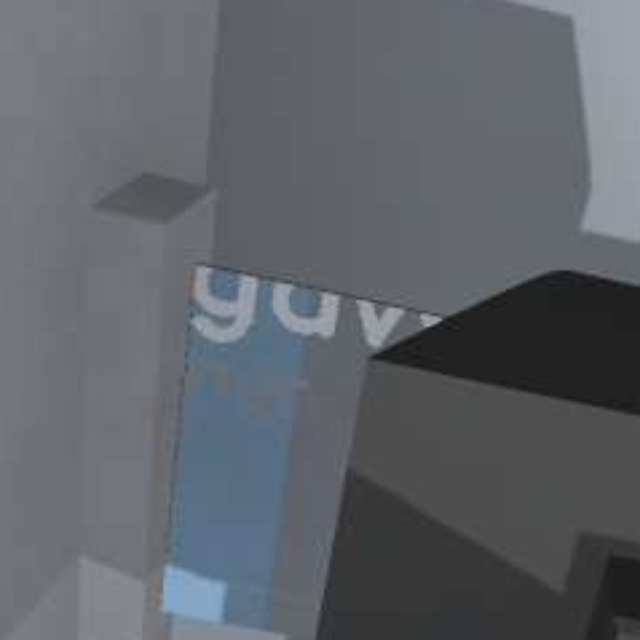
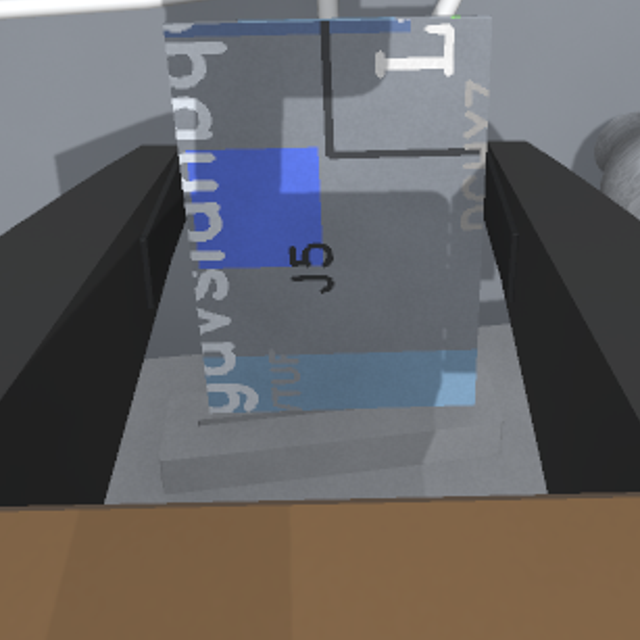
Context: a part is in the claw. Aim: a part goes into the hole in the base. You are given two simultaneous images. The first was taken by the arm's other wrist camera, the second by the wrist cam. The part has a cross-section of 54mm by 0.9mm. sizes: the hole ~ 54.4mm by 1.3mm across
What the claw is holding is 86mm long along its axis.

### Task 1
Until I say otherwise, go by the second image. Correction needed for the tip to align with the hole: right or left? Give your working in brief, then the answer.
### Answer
Tip at [342, 407], hole at [333, 408]
Gap along the axis ≈ 0.4 mm
Pushed straight in, it lands at [342, 409]
Its miss has a component of 9.4 px right
Scale that way ≈ 4.89 px/mm
Offset = 9.4 / 4.89 = 1.9 mm
Answer: left

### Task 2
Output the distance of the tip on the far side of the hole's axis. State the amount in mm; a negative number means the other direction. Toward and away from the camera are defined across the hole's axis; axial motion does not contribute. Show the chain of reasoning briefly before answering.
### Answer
The second image: tip at [342, 407], hole at [333, 408]
The first image: tip at [177, 446], hole at [177, 432]
Let g be the gap along the axis, d the offset away from the second image's camera, and s the offset to the right in the second image
s ≈ 1.9 mm
In the second image it looks 0.0 mm out along the axis: 0.65 g + 0.76 d - 0.01 s = 0.0
In the first image it looks 0.6 mm out along the axis: 0.95 g + 0.25 d + 0.17 s = 0.6
Solving: g = 0.4 mm, d = -0.3 mm
Answer: -0.3

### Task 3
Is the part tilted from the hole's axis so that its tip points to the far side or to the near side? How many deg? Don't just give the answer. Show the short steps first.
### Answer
If it were straight, the part would be seen about 41° from end-on
It's seen about 40° from end-on
Its back end leans 41 - 40 = 1° to the near side, so its tip points to the far side
Answer: far side, 1 degree

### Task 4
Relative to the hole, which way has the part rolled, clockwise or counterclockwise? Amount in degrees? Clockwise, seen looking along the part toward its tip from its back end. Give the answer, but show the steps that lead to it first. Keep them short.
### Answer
Across its tip, its midline runs from [217, 411] to [467, 403]
Matched to the hole, that would run from [215, 422] to [465, 393]
So it's rolled about 5° clockwise
Answer: clockwise, 5 degrees
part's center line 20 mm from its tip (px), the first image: [322, 476]
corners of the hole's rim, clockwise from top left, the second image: [203, 419], [457, 392], [459, 397], [202, 425]
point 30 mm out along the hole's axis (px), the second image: [329, 289]
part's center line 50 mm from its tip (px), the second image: [335, 202]
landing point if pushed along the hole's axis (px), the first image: [174, 446]
